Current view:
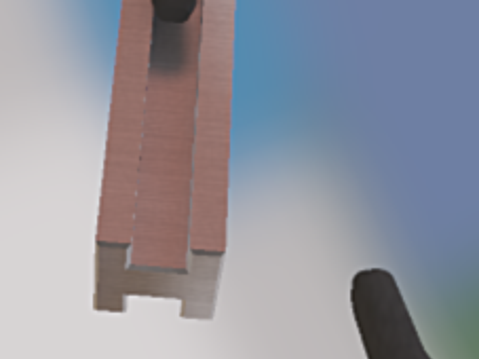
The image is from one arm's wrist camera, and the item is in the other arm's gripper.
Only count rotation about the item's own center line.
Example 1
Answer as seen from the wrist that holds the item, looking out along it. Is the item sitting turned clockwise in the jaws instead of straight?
Yes
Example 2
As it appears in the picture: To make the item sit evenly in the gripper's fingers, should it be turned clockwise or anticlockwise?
Clockwise
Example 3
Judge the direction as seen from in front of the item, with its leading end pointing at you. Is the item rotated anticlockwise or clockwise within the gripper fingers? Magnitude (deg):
Anticlockwise, 5 degrees
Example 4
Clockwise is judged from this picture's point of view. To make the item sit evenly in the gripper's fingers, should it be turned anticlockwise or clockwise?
Clockwise
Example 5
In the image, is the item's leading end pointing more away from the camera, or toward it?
Toward
